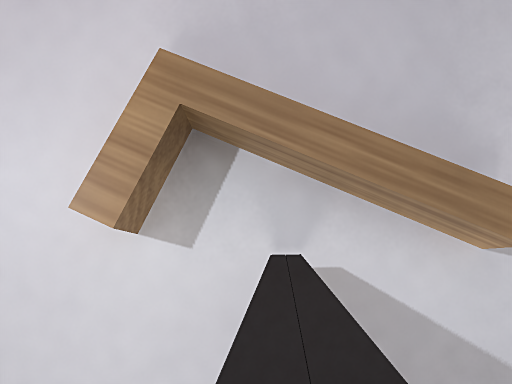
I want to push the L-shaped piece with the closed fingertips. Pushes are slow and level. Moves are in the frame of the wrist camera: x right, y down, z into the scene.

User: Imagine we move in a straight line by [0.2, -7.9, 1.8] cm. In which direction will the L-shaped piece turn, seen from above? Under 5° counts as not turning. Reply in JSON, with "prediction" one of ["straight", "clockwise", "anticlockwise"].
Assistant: {"prediction": "anticlockwise"}
